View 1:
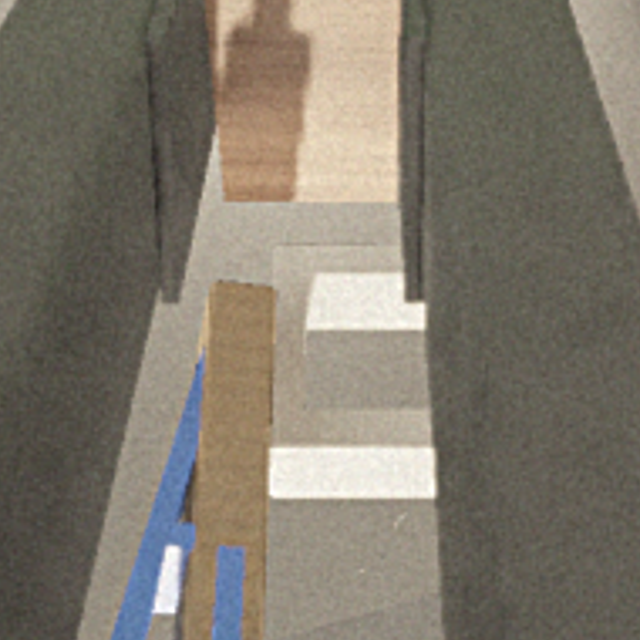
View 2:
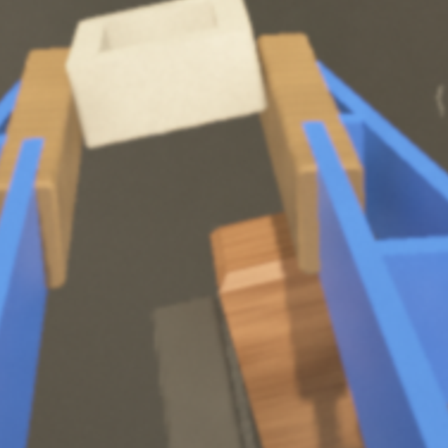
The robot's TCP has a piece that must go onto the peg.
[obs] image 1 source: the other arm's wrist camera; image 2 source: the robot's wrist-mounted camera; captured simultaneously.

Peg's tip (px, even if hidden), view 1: [312, 152]
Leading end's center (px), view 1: [381, 339]
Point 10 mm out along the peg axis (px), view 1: [315, 220]
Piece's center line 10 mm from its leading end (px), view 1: [378, 386]
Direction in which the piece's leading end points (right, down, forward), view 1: [0.03, -0.69, -0.73]
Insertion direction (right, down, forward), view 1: [0.00, -0.76, -0.65]
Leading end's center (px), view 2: [175, 100]
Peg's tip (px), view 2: [263, 239]
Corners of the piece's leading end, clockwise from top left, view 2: [97, 91], [253, 57], [269, 110], [85, 149]
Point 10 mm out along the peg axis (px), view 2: [247, 182]
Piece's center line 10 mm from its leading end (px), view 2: [160, 34]
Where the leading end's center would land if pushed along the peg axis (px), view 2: [220, 259]
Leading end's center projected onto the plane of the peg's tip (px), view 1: [383, 170]

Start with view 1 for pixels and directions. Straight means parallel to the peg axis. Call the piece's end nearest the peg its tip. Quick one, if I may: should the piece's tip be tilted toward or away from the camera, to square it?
Away

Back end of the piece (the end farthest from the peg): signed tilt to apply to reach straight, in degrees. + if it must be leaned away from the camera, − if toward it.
-6°

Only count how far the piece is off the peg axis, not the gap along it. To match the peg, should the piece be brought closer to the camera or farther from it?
Farther

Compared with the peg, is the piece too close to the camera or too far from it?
Too close

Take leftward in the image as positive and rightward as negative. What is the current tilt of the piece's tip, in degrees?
-2°
